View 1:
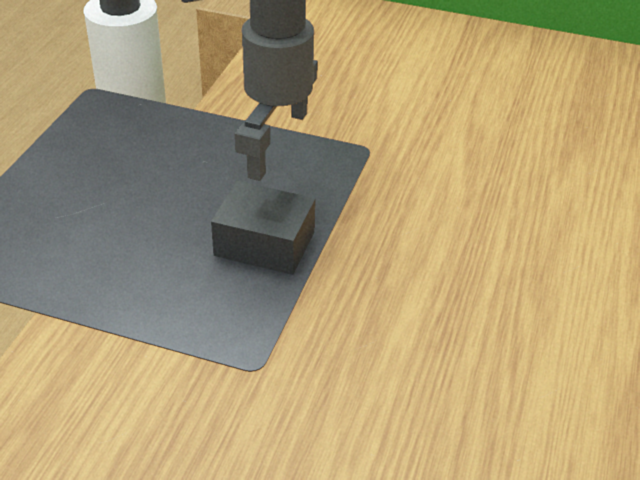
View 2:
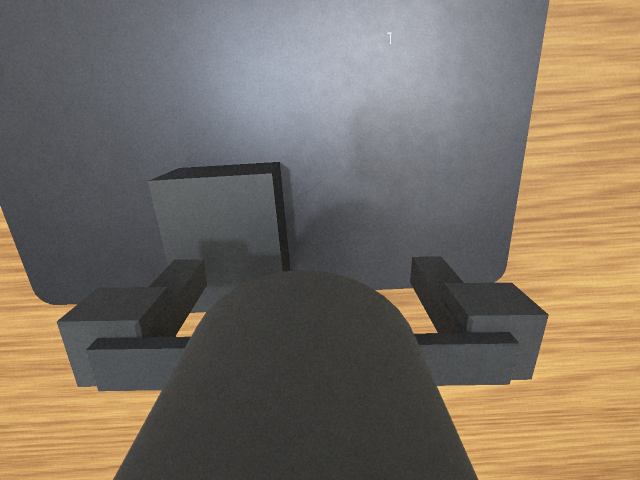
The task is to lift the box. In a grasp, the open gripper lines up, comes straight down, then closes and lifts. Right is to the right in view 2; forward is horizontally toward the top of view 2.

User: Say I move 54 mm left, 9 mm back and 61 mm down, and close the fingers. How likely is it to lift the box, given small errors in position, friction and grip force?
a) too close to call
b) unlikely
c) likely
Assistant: c

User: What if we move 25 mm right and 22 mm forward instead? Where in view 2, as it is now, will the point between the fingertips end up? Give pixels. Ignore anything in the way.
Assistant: (368, 222)

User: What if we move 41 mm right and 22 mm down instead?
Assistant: (392, 250)
